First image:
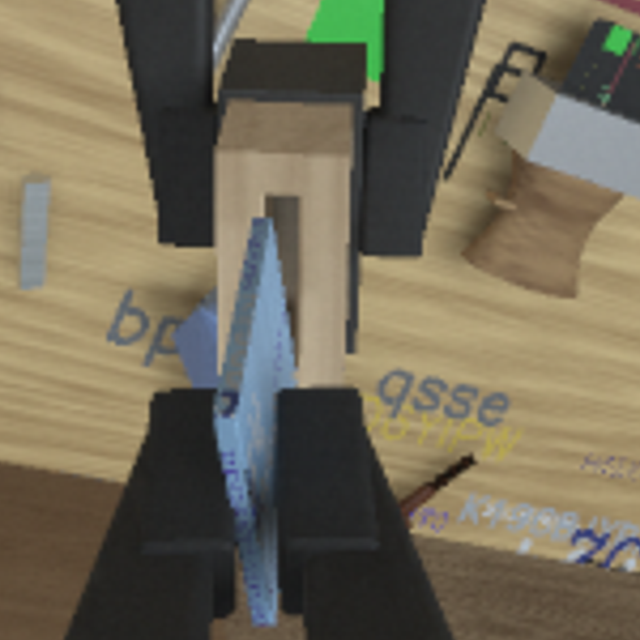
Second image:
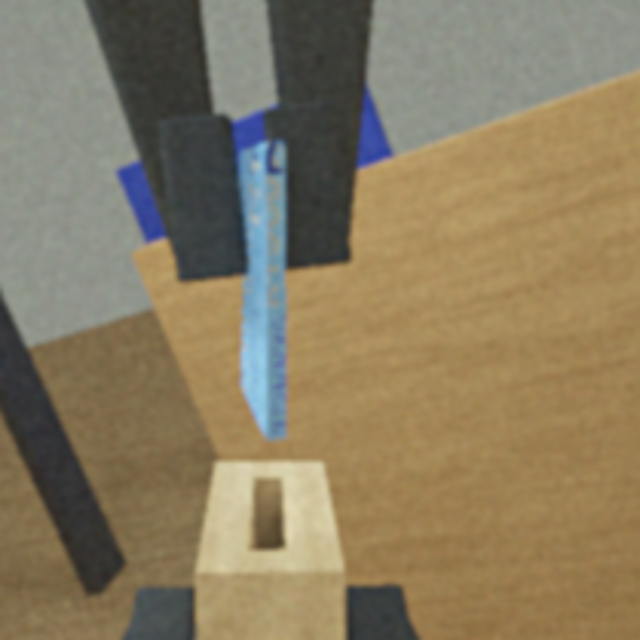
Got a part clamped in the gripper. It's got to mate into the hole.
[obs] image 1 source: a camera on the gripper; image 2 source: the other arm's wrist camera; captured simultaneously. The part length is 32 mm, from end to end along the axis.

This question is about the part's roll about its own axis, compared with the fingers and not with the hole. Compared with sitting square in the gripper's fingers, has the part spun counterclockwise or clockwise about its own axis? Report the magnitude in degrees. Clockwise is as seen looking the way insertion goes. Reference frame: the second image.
counterclockwise, 8°
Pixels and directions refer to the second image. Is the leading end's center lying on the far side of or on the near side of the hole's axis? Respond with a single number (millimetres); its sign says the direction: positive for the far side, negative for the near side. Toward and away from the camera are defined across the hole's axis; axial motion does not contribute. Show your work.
The second image: leading end at [261, 412], hole at [269, 508]
The first image: leading end at [277, 308], hole at [280, 286]
Let g be the gap along the axis, d the offset away from the second image's camera, and s the offset to the right in the second image
s ≈ -0.9 mm
In the second image it looks 11.3 mm out along the axis: 0.94 g + 0.35 d = 11.3
In the first image it looks 2.4 mm out along the axis: 0.58 g + 0.81 d + 0.1 s = 2.4
Solving: g = 14.8 mm, d = -7.5 mm
Answer: -7.5
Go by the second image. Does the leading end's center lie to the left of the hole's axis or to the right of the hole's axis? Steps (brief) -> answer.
Leading end at [261, 412], hole at [269, 508]
Gap along the axis ≈ 14.9 mm
Pushed straight in, it lands at [262, 530]
Its miss has a component of 7.1 px left
Scale that way ≈ 7.82 px/mm
Offset = 7.1 / 7.82 = 0.9 mm
Answer: left
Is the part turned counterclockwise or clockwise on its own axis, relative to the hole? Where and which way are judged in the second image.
counterclockwise
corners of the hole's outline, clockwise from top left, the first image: [264, 196], [298, 198], [296, 372], [264, 370]
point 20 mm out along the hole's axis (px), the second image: [268, 358]
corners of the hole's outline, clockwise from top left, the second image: [255, 475], [283, 475], [287, 548], [252, 549]
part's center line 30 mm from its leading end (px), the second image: [260, 164]
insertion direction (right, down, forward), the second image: [0.00, 1.00, 0.09]
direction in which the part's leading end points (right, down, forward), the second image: [0.00, 1.00, 0.09]
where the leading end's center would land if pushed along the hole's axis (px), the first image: [288, 236]
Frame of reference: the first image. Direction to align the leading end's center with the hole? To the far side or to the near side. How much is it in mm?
far side, 7.6 mm
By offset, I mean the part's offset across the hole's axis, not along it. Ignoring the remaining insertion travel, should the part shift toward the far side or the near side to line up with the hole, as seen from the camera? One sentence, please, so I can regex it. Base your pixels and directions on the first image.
It should shift toward the far side.
